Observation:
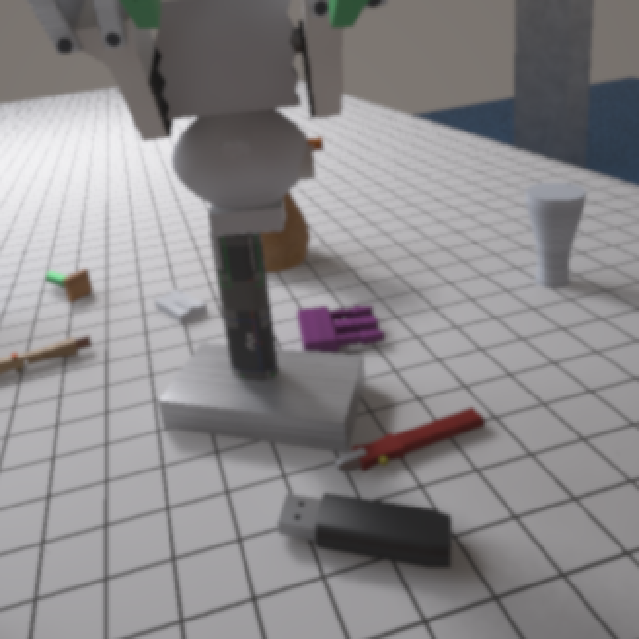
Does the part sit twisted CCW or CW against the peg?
It sits twisted 15.8° CCW.

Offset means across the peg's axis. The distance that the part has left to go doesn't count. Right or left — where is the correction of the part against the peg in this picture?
Left

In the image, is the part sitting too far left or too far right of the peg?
Right

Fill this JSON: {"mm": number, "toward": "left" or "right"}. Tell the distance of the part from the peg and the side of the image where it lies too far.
{"mm": 5.7, "toward": "right"}
